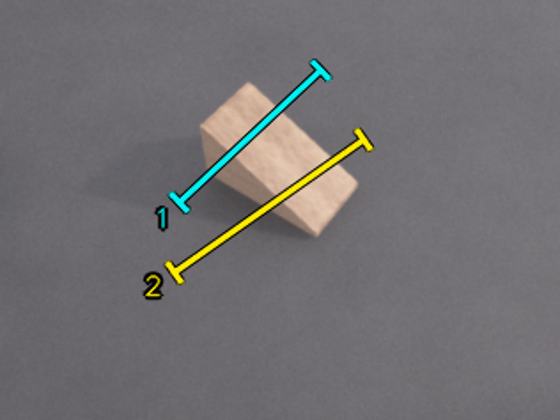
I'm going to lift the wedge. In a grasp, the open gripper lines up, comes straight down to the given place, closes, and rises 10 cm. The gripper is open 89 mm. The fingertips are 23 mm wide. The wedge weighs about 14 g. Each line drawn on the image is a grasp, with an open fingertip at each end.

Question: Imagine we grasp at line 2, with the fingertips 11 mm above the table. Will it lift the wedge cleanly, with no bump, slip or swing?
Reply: Yes
